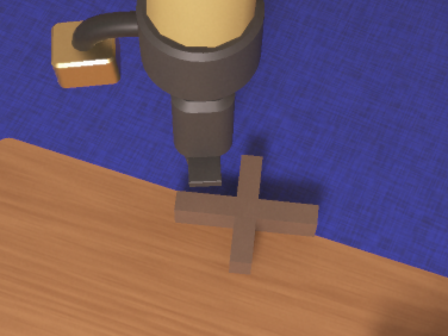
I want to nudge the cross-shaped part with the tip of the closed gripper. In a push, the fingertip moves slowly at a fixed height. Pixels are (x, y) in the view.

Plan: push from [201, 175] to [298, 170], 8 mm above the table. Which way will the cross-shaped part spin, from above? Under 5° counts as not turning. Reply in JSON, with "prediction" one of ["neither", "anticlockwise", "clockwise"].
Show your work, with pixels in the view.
In the view, it goes mostly right.
The center of mass is at [245, 213].
The push's line passes above the center of mass.
Pushing right, above the center of mass, turns it clockwise.
Answer: {"prediction": "clockwise"}
